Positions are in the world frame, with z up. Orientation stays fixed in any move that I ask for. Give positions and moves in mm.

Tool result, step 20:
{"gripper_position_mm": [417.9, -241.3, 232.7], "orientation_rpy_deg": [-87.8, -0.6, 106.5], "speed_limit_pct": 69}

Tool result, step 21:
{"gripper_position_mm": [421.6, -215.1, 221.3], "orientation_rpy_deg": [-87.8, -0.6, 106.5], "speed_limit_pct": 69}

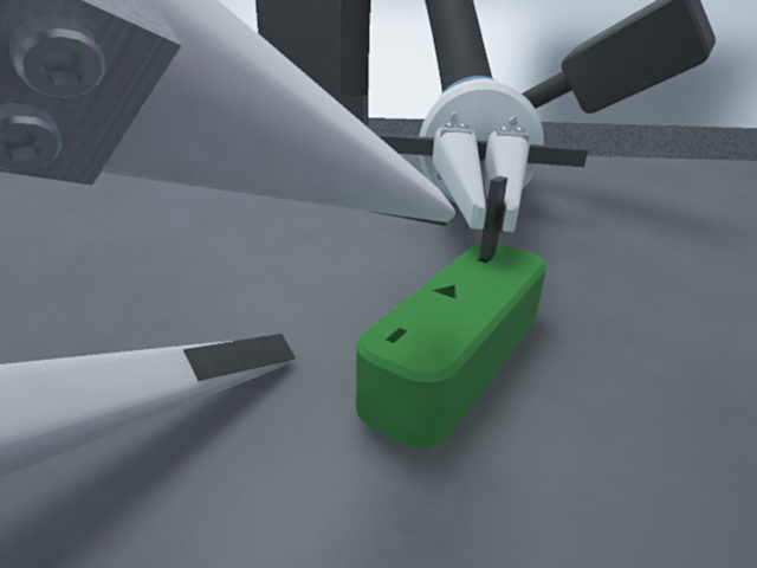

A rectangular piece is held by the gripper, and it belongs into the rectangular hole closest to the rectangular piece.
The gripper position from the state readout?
[421.6, -215.1, 221.3]
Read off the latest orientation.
[-87.8, -0.6, 106.5]
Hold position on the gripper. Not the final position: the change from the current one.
[0.0, 0.0, 0.0]
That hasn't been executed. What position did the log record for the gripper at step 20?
[417.9, -241.3, 232.7]
